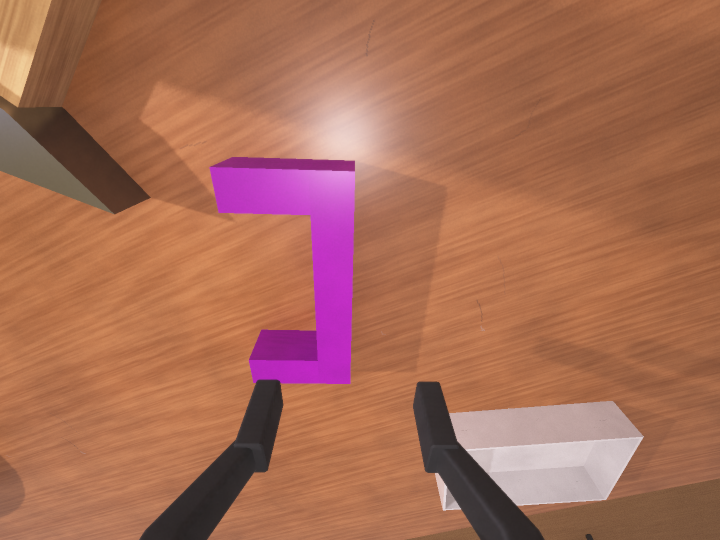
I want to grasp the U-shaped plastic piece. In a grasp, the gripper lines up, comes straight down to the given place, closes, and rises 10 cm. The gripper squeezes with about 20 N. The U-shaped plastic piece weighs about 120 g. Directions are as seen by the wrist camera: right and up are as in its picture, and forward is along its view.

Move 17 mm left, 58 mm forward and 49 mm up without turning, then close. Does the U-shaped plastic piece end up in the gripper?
Yes
